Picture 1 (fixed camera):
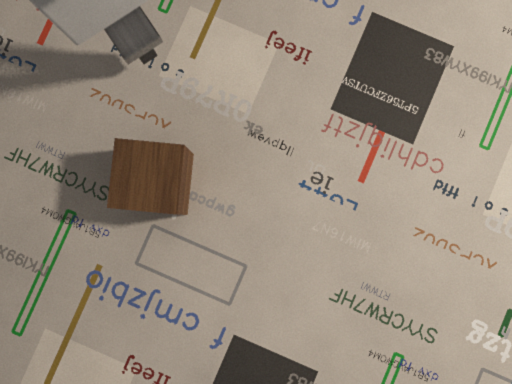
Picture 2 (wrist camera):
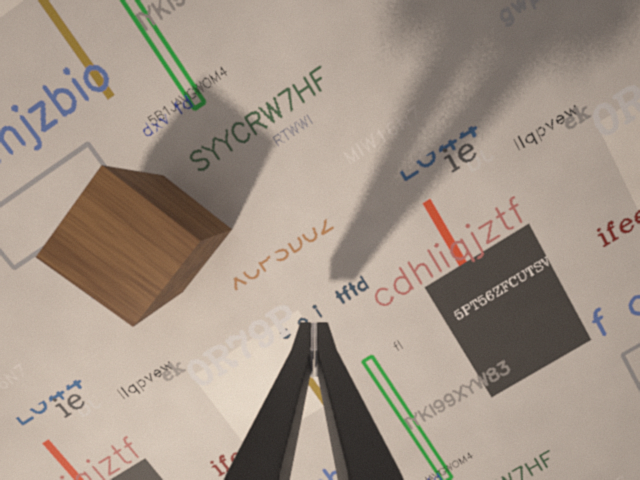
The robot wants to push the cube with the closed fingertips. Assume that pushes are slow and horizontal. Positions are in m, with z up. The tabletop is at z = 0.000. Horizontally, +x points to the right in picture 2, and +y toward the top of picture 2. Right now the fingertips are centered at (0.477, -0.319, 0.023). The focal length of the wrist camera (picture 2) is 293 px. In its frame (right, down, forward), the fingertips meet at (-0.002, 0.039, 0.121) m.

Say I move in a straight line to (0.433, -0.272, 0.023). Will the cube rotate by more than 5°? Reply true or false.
true

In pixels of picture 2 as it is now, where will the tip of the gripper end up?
(201, 222)

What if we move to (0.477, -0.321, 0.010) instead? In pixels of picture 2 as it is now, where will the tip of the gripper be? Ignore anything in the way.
(314, 326)

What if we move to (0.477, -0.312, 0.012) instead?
(314, 309)

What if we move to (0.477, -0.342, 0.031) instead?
(314, 397)

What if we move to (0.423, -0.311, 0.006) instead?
(196, 301)
